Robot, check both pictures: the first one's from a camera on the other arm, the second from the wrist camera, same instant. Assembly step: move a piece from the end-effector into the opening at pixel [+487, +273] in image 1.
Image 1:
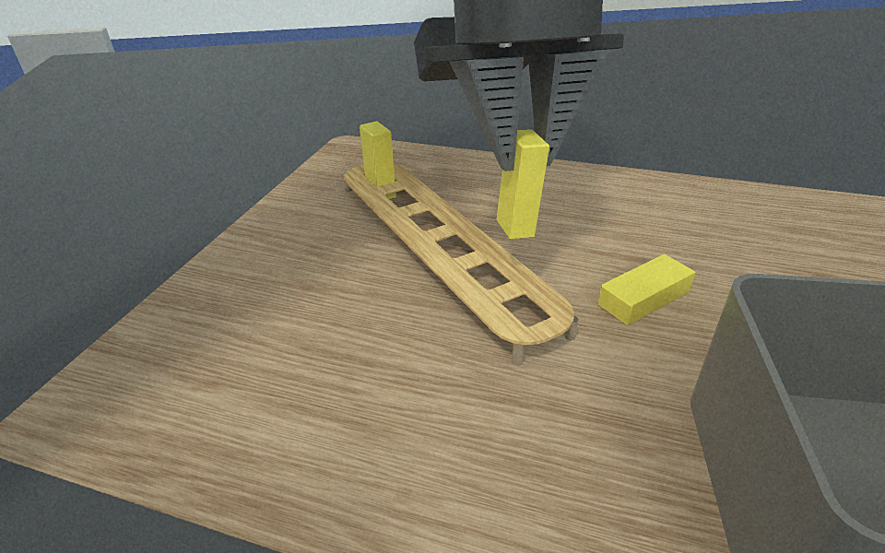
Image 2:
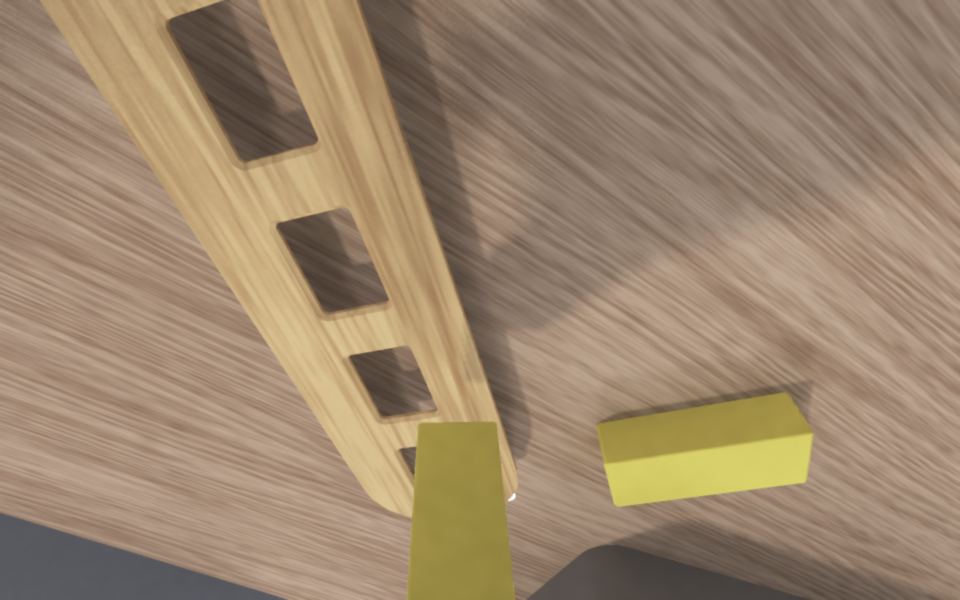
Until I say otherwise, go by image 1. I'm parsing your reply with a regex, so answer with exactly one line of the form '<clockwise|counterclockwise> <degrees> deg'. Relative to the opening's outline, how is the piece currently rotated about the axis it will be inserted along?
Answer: clockwise 16 deg
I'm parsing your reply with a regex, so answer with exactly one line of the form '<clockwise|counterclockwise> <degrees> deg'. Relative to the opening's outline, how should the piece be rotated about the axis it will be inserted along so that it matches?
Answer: counterclockwise 16 deg
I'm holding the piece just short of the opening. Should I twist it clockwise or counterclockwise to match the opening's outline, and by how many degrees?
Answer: Counterclockwise, 16 degrees.
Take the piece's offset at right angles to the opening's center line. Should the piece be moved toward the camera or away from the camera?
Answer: toward the camera
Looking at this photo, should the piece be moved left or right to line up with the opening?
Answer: It should be moved left.
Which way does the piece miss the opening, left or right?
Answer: right
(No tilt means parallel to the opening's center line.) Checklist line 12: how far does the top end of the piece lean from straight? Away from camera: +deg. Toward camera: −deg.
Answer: 3°
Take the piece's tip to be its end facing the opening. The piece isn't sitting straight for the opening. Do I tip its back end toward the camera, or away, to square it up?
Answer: Toward
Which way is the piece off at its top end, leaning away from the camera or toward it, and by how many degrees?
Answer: Away from the camera, 3°
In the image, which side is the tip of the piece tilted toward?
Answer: Left
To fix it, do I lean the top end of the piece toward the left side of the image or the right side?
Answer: Left side
